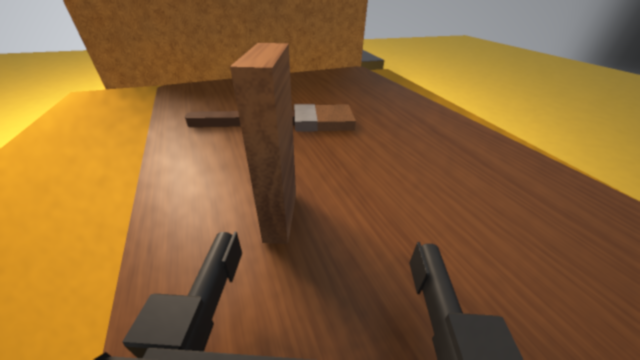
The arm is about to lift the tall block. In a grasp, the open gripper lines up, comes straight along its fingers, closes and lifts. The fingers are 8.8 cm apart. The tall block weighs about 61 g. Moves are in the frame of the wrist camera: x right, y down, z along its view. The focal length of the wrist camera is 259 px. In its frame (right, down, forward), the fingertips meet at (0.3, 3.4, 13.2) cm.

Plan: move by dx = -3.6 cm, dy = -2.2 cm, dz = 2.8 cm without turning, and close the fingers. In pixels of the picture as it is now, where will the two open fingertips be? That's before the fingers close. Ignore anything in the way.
(195, 197) and (336, 204)

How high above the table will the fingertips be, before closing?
3.4 cm

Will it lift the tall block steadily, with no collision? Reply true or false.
true
